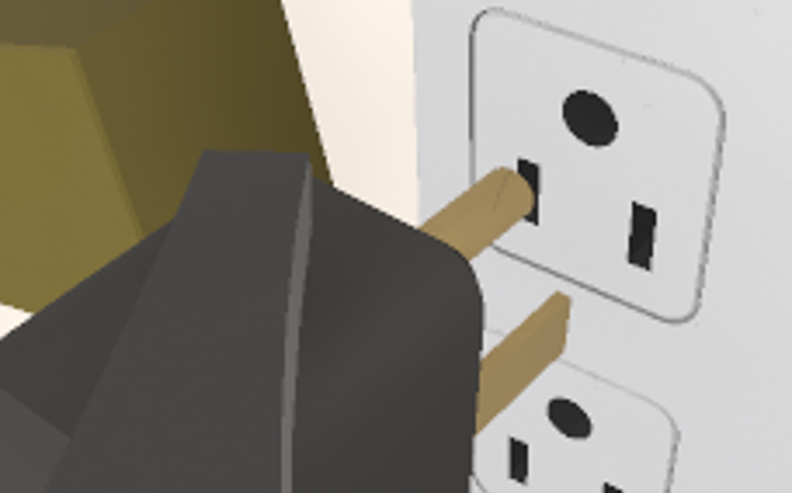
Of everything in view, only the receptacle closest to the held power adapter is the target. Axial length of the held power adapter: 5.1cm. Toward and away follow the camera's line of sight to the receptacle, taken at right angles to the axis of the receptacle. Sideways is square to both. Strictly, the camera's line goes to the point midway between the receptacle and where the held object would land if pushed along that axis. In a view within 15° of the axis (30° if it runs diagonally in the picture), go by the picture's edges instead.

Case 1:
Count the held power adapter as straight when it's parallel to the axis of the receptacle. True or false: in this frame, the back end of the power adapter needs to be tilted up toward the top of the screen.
False
